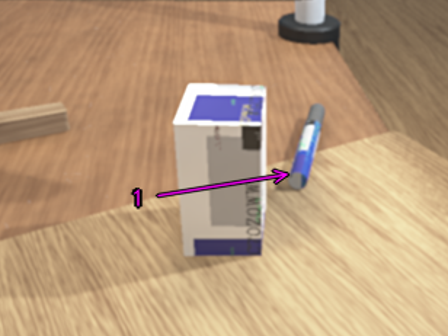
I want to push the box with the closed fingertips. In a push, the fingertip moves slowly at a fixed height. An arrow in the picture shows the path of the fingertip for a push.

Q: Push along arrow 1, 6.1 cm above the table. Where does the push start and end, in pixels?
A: From (157, 195) to (286, 174)

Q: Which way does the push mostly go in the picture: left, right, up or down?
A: right

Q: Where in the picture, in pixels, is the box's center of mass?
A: (225, 169)

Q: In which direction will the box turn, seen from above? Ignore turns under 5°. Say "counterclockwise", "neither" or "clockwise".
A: counterclockwise
